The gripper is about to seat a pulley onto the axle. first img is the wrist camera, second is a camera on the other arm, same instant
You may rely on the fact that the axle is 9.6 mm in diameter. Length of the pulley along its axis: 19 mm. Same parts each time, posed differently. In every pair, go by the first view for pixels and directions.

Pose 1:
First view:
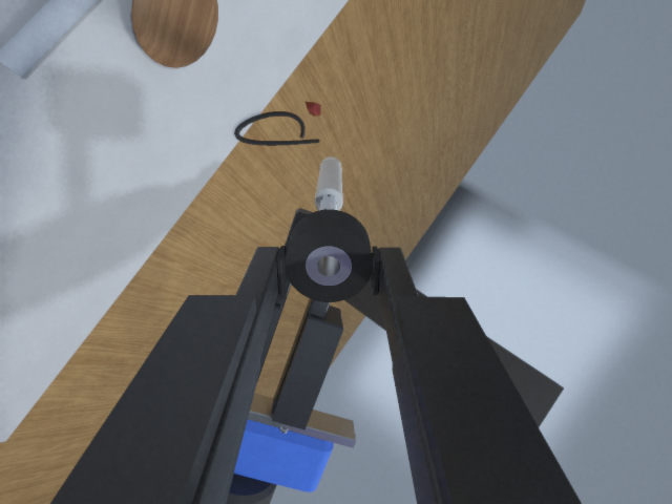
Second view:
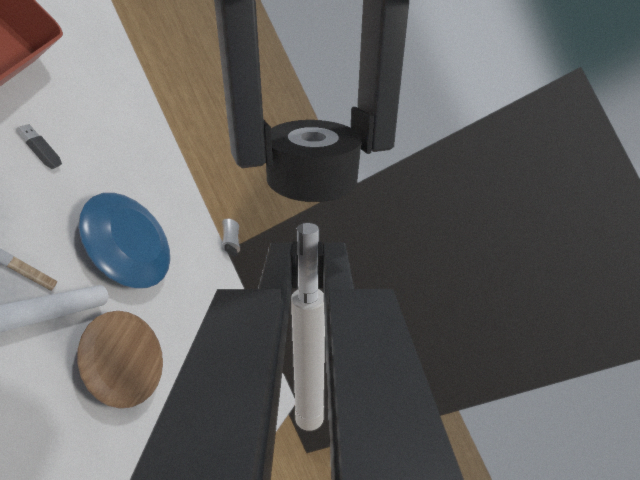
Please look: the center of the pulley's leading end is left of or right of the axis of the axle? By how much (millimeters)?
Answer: 2 mm right
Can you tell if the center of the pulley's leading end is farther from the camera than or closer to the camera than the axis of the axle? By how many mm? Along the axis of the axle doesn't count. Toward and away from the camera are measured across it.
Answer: 2 mm farther
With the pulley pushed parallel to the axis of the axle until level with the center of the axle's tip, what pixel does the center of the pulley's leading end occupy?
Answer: (330, 227)

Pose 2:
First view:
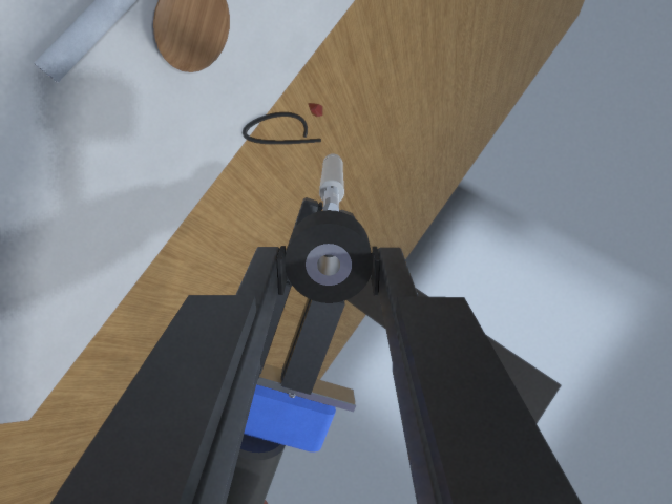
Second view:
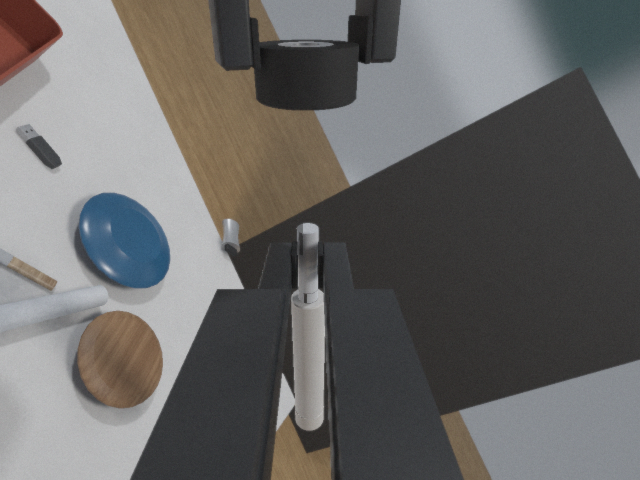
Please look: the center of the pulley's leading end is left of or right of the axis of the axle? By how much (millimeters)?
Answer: 0 mm
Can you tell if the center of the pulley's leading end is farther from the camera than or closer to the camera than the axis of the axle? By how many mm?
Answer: 0 mm
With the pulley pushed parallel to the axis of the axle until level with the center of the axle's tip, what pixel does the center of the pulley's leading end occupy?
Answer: (330, 210)

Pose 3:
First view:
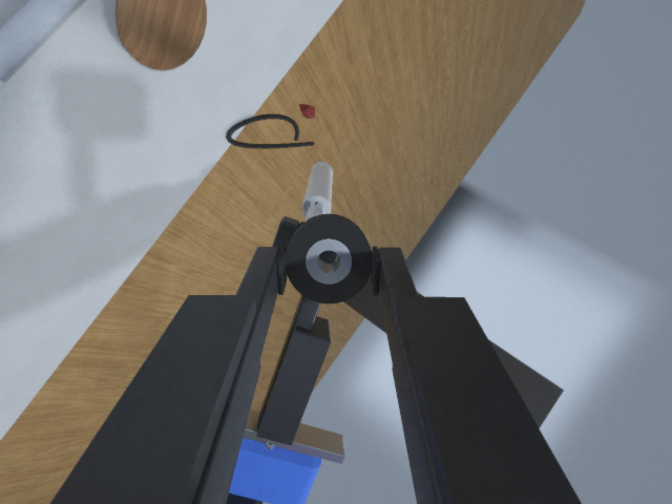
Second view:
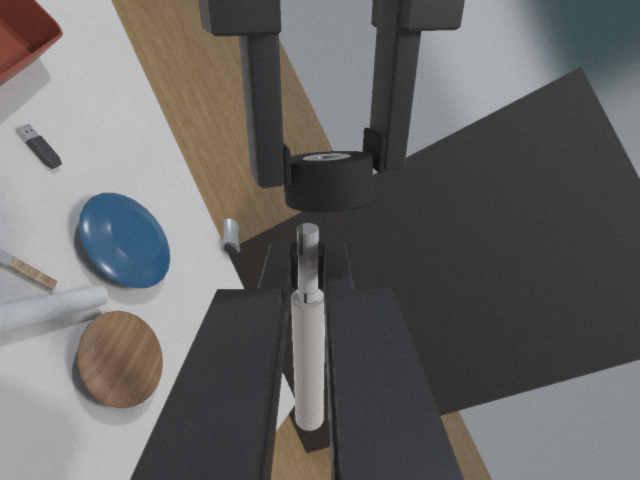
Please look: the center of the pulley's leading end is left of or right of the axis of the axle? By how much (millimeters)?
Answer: 9 mm right
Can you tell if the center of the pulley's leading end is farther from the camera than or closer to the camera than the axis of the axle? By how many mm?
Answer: 3 mm farther
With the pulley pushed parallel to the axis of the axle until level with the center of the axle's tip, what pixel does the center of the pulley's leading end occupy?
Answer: (329, 241)

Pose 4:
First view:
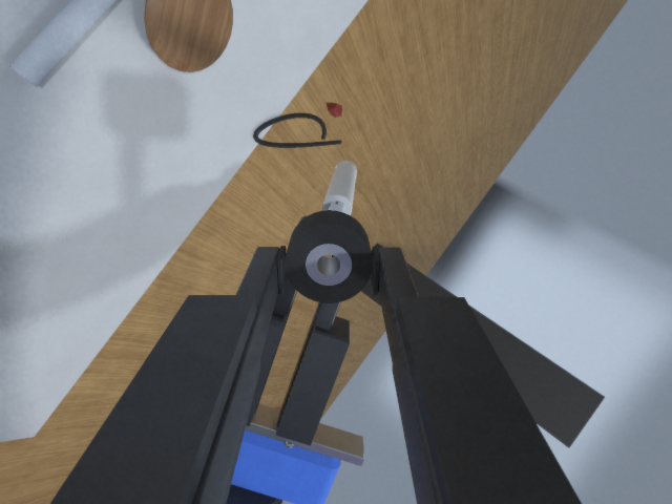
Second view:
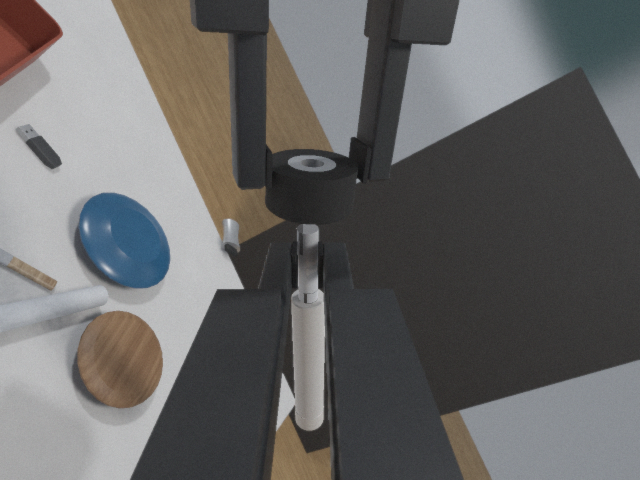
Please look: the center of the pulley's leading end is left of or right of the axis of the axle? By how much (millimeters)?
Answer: 1 mm right
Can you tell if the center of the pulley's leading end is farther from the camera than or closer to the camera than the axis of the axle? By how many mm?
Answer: 2 mm farther
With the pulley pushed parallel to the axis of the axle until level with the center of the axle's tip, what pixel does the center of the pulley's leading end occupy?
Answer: (331, 237)

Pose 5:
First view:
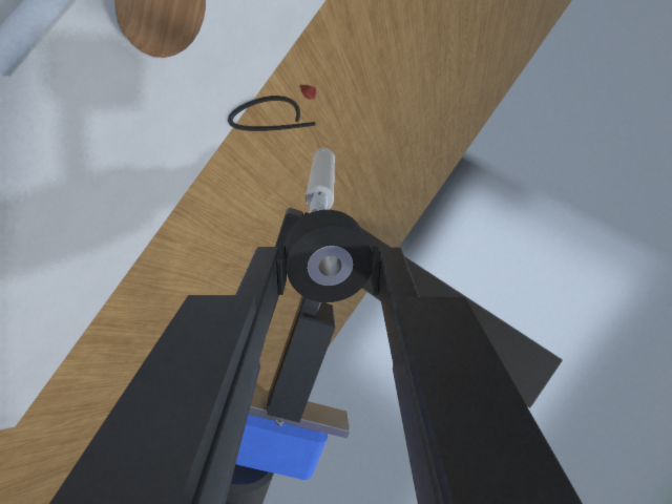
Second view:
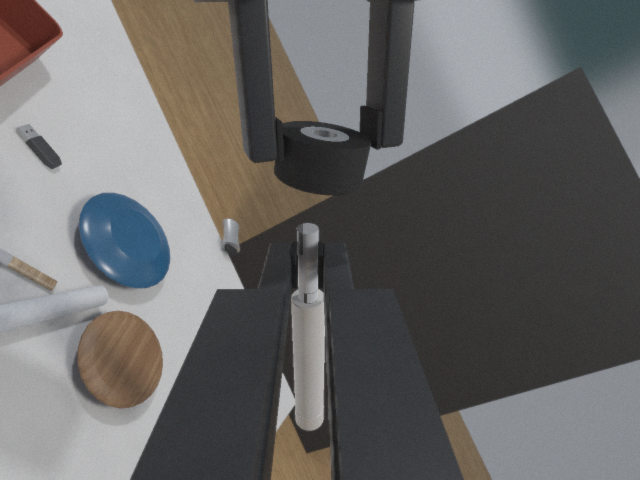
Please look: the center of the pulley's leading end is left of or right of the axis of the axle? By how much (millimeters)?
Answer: 5 mm right
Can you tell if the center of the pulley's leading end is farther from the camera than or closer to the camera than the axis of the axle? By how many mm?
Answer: 0 mm
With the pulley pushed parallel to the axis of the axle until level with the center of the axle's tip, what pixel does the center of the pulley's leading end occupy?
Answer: (326, 225)

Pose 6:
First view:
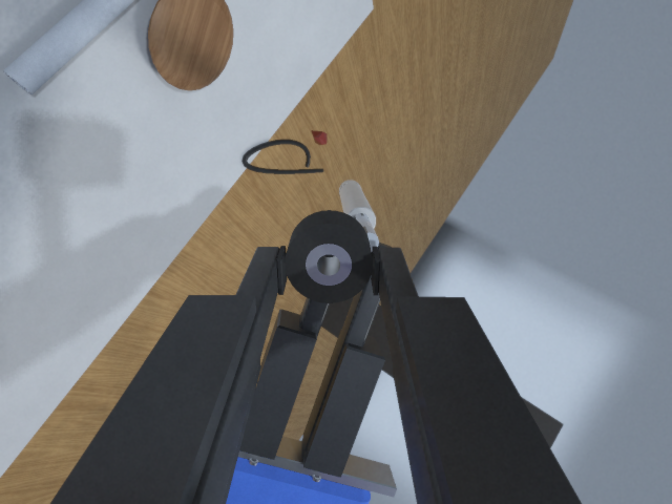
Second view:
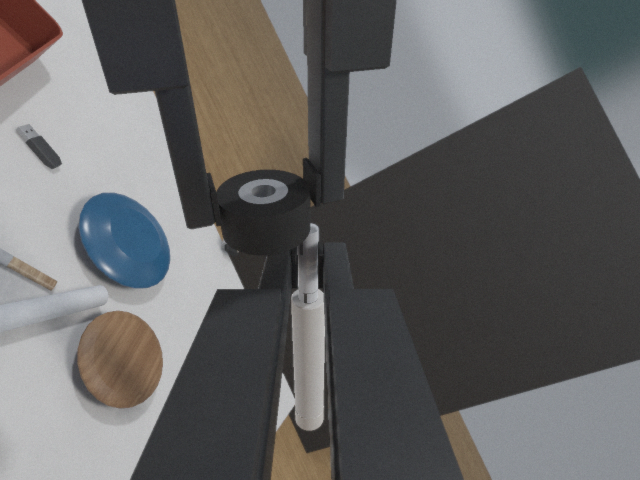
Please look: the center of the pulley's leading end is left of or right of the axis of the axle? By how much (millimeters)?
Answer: 18 mm left
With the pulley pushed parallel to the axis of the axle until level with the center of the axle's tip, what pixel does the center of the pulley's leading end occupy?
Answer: (329, 245)
